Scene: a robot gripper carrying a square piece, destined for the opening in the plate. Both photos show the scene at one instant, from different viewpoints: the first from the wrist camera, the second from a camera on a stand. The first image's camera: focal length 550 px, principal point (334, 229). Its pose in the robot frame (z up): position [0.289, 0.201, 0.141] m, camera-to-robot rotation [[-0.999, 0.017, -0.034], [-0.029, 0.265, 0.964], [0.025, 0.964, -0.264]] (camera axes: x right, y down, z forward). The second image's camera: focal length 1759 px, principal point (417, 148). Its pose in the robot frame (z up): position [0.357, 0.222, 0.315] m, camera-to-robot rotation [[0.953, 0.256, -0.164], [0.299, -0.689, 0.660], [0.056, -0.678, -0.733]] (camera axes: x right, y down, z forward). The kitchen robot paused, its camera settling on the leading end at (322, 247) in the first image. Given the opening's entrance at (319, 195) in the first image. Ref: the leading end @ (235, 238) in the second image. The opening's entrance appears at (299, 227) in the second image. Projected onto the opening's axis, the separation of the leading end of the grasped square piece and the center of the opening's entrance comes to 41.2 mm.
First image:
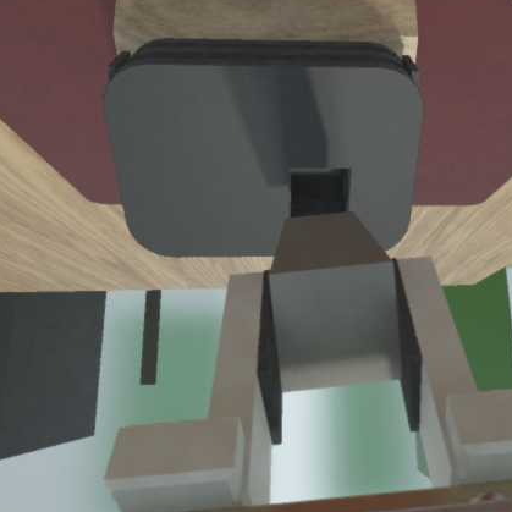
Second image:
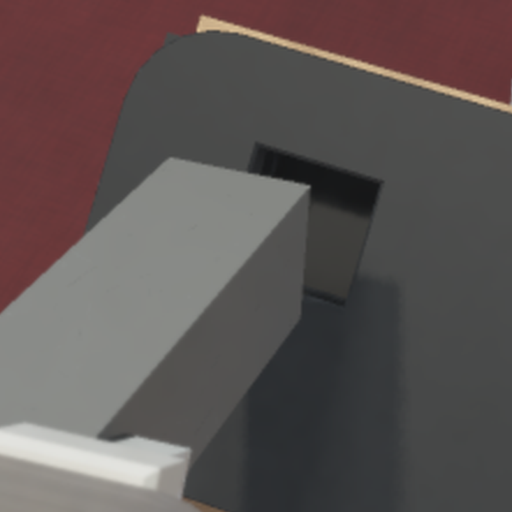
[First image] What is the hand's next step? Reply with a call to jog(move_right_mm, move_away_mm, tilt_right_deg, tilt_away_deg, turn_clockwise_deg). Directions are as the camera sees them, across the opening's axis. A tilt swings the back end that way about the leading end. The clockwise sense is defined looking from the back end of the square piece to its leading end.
jog(0.3, 2.0, -1, 25, 6)
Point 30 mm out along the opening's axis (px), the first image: (322, 235)
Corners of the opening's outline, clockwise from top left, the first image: (290, 169), (349, 169), (346, 220), (290, 220)
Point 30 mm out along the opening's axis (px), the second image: (255, 226)
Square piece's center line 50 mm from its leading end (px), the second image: (102, 387)
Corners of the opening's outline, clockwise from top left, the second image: (257, 146), (379, 183), (341, 310), (220, 271)
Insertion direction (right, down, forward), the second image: [0.18, 0.05, 0.98]
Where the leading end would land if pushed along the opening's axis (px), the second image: (299, 238)
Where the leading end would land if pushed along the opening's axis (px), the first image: (318, 191)
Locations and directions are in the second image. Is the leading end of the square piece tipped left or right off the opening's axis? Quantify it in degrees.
Right, 6 degrees
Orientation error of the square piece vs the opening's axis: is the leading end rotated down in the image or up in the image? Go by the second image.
Up
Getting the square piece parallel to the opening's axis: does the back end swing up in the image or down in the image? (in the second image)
Up
